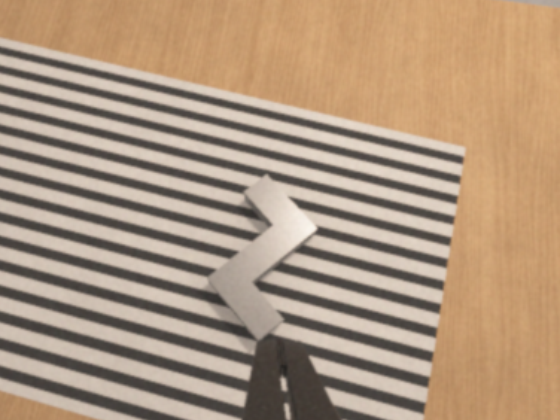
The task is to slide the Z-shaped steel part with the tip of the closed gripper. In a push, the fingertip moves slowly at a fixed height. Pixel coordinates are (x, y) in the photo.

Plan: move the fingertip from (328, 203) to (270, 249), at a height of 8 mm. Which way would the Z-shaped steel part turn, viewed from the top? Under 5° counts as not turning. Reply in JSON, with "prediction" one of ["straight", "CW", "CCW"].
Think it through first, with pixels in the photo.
In the photo, it goes mostly left.
The center of mass is at (262, 255).
The push's line passes through the center of mass.
Pushing left, through the center of mass, slides it with almost no turn.
Answer: {"prediction": "straight"}
